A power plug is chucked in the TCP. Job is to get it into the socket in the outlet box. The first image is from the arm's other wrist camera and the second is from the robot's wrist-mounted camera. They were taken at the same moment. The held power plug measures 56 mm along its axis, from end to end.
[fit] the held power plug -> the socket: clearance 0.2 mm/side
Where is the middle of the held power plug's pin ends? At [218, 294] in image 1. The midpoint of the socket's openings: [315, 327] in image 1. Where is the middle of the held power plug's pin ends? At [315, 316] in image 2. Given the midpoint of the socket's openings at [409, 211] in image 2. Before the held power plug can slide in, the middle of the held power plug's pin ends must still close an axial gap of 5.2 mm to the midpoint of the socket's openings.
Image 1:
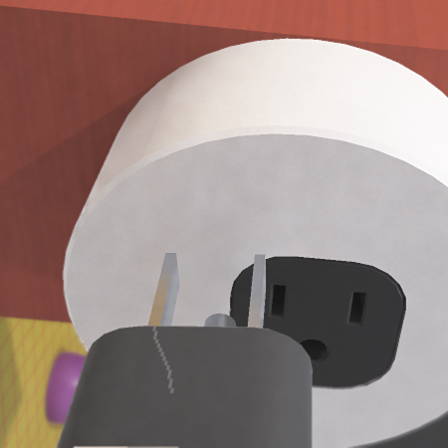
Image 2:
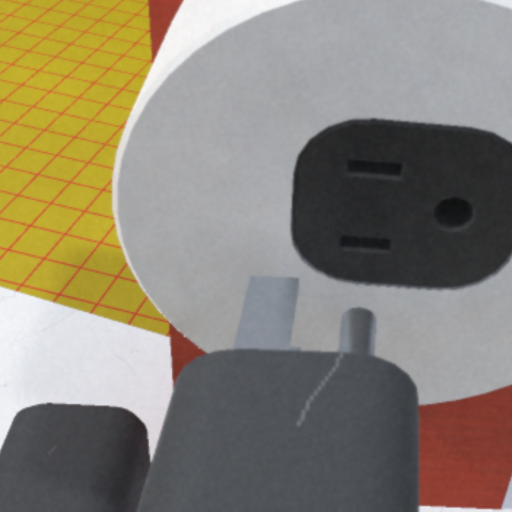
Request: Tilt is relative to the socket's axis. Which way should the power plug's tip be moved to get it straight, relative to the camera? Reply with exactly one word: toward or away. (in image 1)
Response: toward
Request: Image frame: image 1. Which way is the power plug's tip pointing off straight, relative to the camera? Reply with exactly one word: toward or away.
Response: away
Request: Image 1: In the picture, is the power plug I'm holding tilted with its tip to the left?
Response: Yes
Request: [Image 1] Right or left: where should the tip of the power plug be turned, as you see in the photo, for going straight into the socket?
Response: right
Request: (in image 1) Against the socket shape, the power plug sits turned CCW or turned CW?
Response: CCW
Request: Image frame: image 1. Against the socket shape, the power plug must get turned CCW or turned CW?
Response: CW
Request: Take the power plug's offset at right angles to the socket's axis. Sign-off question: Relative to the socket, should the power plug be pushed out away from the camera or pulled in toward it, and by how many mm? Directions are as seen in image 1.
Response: Out away from the camera, 10.5 mm
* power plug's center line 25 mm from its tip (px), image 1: [197, 439]
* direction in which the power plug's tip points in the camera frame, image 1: [0.00, -0.55, 0.84]
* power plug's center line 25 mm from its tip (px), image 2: [293, 478]
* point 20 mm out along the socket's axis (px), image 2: [412, 326]
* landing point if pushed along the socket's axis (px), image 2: [318, 288]
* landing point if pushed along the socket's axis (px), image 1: [223, 270]
